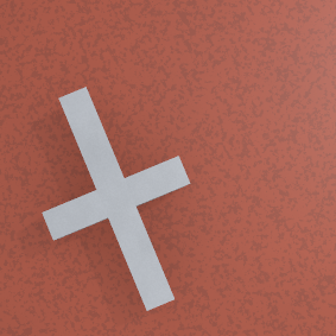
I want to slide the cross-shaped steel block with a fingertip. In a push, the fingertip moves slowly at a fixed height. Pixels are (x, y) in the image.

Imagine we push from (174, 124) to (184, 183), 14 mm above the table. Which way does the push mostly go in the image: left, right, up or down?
down

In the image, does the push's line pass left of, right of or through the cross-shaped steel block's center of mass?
Right of it

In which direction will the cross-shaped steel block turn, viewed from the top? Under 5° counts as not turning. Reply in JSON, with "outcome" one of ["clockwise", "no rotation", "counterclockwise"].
{"outcome": "clockwise"}
